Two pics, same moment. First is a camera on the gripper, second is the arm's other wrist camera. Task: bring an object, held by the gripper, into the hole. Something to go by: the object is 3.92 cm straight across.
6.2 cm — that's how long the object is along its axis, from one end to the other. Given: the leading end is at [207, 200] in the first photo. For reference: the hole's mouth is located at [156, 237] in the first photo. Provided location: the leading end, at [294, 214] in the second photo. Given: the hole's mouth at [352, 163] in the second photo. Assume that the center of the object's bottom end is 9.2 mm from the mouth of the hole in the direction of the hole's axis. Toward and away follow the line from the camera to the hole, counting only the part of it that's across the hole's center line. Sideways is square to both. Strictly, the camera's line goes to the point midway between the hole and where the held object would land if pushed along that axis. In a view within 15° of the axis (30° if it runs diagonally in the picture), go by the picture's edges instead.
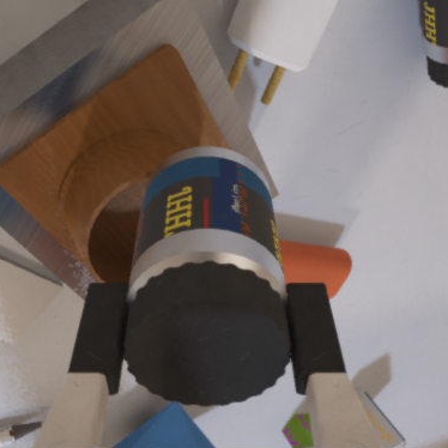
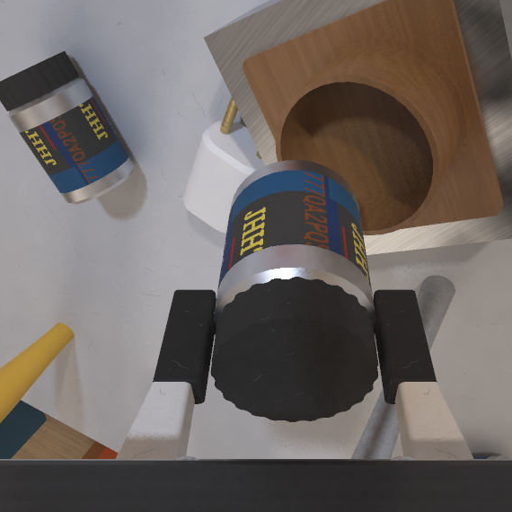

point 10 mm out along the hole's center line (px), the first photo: [168, 255]
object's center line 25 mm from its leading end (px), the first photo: [207, 252]
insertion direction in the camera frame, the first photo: [-0.42, -0.62, 0.66]
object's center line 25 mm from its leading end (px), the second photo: [294, 266]
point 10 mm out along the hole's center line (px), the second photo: [340, 179]
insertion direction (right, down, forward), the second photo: [0.42, -0.63, 0.65]
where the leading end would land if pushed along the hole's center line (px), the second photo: [306, 198]
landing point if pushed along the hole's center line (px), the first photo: [195, 186]
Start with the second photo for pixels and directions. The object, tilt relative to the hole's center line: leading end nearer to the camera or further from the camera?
further
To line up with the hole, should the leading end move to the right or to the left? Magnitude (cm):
0.43 cm right
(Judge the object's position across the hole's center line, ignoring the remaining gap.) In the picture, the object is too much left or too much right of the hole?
Too much left
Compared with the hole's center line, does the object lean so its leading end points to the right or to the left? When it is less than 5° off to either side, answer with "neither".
left
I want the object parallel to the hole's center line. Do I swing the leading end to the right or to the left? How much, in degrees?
21° right
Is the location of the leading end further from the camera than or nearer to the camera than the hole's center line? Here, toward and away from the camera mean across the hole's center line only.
further
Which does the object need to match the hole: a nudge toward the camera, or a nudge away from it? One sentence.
It needs a nudge toward the camera.
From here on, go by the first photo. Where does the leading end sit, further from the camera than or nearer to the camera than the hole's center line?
nearer
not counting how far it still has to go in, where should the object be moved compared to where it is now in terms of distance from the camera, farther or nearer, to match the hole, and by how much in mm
farther, 7.9 mm
